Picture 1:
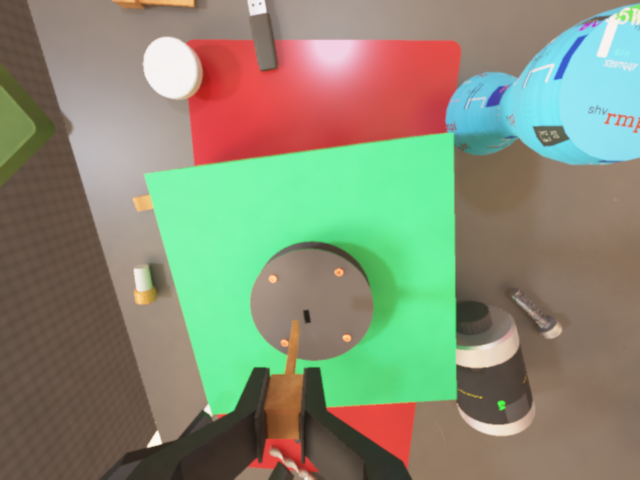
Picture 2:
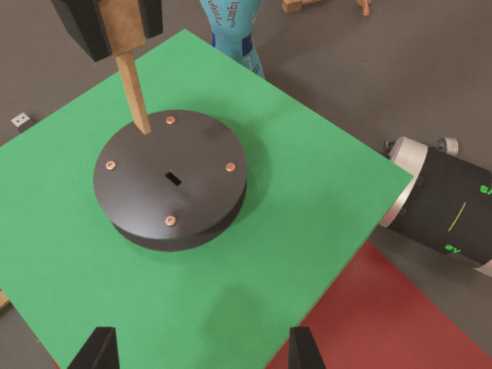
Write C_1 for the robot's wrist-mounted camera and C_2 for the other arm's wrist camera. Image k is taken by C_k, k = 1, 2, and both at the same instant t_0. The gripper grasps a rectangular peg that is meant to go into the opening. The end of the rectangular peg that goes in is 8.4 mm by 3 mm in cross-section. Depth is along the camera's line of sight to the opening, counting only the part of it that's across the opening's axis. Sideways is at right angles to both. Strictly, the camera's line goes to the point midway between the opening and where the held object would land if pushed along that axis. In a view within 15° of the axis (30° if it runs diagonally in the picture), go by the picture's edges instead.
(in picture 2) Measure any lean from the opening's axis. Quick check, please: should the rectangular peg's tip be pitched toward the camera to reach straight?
No
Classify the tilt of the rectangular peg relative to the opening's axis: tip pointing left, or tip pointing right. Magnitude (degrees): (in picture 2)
Left, 3°
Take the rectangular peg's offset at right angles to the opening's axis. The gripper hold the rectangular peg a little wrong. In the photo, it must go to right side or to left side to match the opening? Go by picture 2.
Right side
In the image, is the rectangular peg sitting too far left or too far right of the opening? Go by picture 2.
Left
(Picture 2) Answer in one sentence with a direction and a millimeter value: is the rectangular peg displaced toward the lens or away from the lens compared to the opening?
It is displaced 9.3 mm away from the lens.
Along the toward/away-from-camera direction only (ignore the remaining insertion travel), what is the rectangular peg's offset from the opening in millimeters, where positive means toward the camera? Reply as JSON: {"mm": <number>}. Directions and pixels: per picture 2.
{"mm": -9.3}
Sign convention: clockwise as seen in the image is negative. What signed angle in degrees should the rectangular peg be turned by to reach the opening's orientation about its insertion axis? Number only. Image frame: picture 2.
7
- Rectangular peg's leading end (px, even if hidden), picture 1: [296, 326]
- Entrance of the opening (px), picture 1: [307, 316]
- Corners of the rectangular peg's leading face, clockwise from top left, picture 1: [293, 319], [298, 319], [298, 333], [293, 333]
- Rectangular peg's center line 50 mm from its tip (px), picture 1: [285, 406]
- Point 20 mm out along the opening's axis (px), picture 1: [303, 336]
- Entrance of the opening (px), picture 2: [173, 177]
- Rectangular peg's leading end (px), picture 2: [142, 127]
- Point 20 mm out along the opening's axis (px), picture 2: [166, 152]
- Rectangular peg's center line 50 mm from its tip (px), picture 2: [113, 15]
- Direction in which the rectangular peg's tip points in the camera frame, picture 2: [-0.04, 0.56, 0.83]
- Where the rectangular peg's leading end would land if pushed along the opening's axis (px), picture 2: [156, 165]
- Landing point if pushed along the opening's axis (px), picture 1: [302, 300]
